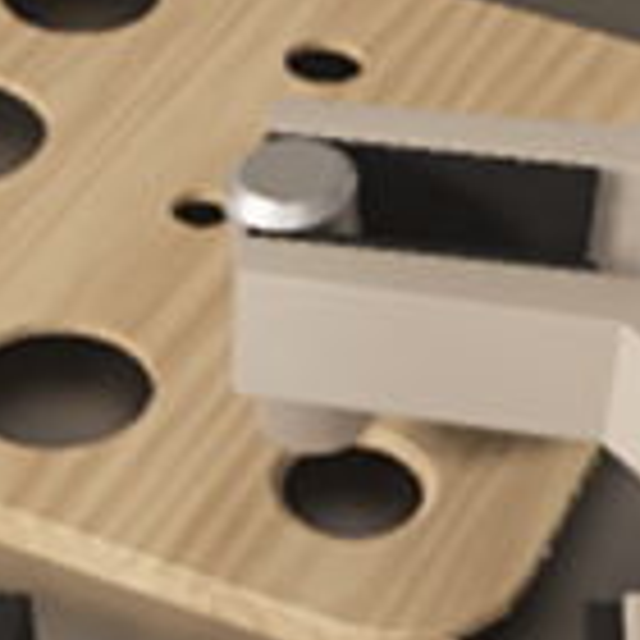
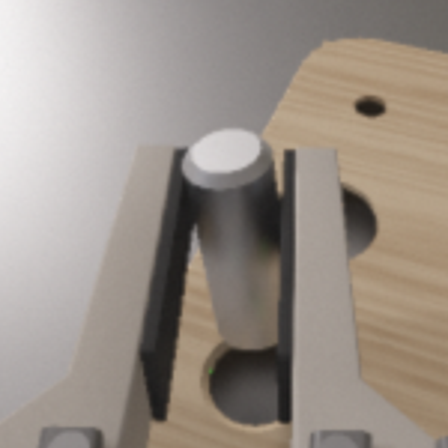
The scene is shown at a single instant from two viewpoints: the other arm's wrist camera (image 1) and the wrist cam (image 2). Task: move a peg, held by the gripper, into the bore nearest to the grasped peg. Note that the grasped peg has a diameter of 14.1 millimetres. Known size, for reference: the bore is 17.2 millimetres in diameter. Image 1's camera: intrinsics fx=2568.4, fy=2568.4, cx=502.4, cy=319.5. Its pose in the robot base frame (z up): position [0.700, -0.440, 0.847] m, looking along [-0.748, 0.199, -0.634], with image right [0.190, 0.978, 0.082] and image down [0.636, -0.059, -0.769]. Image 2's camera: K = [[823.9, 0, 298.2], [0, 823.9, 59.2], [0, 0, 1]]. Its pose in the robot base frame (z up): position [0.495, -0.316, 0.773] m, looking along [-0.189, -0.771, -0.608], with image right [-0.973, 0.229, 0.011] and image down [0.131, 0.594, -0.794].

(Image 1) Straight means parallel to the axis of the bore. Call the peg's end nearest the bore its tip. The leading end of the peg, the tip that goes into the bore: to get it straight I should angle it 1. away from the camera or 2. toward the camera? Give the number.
2
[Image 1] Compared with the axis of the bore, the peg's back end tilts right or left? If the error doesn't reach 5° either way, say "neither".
left
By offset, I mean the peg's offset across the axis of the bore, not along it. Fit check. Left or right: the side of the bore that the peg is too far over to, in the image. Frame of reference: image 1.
Left
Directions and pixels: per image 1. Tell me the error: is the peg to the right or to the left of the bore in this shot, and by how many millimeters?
To the left, 4.6 millimeters
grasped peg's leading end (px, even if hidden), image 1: [317, 418]
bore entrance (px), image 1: [354, 482]
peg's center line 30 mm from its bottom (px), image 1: [295, 230]
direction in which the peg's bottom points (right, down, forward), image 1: [0.03, 0.70, 0.71]
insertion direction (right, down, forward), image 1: [-0.08, 0.77, 0.63]
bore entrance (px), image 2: [256, 377]
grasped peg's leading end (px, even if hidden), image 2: [257, 323]
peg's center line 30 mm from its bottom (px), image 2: [234, 194]
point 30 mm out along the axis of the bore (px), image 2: [252, 271]
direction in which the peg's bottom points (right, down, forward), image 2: [0.10, 0.85, 0.52]
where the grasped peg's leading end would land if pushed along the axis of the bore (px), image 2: [258, 354]
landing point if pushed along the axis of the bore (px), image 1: [315, 477]
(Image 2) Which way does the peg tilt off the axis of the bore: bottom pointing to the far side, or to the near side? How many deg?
near side, 7°
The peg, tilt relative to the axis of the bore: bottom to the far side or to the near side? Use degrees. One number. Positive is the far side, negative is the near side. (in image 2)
-7
